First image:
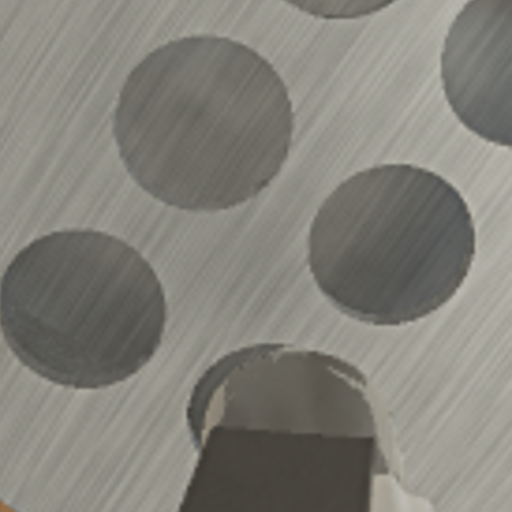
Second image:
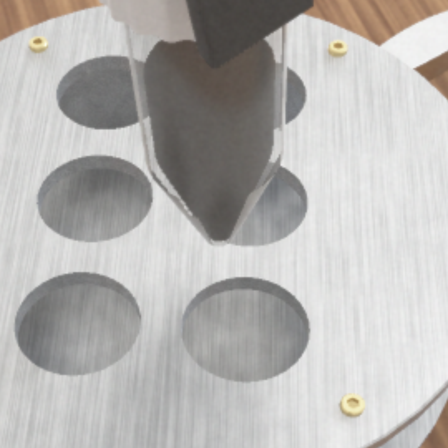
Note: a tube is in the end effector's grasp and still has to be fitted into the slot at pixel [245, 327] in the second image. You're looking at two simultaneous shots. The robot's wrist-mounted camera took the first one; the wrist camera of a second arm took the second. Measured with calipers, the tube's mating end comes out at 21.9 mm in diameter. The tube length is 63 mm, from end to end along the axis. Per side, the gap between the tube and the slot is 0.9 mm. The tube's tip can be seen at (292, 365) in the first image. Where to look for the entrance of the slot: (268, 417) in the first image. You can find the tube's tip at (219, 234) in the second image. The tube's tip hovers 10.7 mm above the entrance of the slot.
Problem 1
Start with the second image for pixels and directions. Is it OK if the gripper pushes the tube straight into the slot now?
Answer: Not yet. Tilt the tube's tail end 4° right, pivoting on its leading end. Shift the tube 5.7 mm right and 12.3 mm toward the camera. Then guide it straight in.
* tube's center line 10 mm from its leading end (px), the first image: (294, 399)
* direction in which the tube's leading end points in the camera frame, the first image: [-0.18, -0.25, 0.95]
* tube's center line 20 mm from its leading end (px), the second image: (213, 148)
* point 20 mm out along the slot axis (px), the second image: (251, 253)
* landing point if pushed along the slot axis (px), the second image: (218, 273)
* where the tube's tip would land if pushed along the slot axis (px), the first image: (284, 333)
